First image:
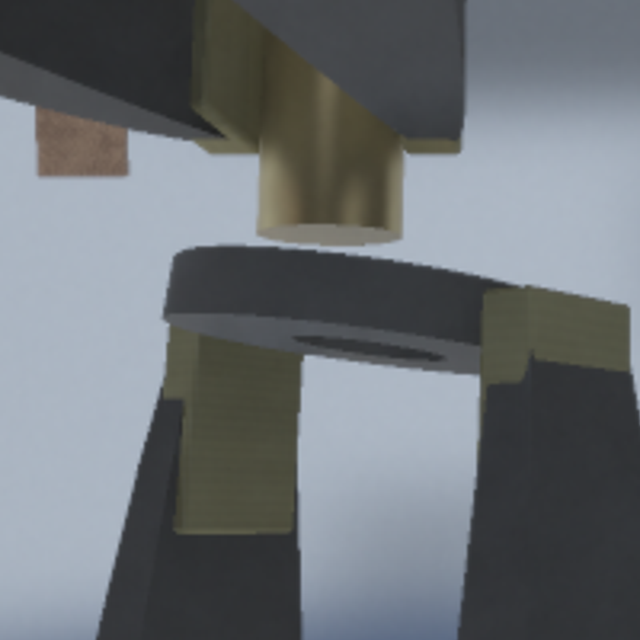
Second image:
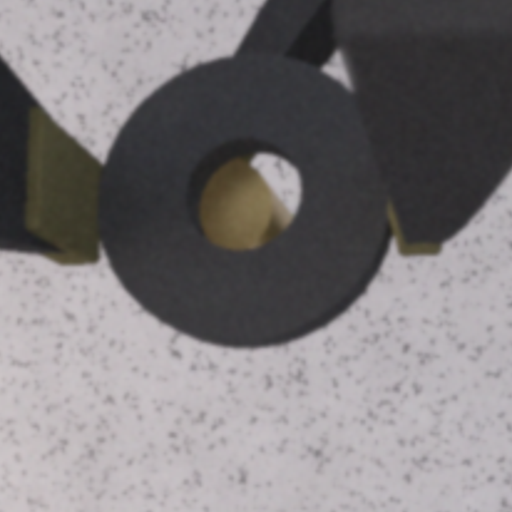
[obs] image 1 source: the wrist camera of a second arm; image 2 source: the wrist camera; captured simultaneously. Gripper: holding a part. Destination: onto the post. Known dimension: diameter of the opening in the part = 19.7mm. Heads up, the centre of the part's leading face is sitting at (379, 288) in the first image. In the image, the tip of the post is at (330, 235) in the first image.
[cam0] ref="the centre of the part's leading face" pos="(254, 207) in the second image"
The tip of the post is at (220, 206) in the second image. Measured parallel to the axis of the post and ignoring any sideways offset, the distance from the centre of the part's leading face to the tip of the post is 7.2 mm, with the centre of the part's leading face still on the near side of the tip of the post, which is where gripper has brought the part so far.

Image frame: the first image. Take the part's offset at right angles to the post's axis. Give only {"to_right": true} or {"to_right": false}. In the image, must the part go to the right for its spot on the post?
{"to_right": false}

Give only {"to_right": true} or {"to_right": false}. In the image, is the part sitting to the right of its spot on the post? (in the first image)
{"to_right": true}

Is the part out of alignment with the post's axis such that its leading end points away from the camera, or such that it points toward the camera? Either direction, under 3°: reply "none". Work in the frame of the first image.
none

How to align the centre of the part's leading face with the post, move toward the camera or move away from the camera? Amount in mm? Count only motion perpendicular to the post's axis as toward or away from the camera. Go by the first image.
away, 4 mm

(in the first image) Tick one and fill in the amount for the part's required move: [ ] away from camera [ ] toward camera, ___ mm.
Away from camera, 4 mm

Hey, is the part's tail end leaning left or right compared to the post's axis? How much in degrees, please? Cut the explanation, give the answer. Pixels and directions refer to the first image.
left, 7°
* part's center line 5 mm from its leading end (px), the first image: (373, 327)
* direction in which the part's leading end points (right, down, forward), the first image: [0.12, -0.97, 0.20]
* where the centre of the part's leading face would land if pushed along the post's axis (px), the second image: (262, 214)
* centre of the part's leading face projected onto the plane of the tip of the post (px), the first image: (380, 232)

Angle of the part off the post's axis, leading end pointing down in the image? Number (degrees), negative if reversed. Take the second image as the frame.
6

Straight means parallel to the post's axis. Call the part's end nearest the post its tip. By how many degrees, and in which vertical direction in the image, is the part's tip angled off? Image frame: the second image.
6° down
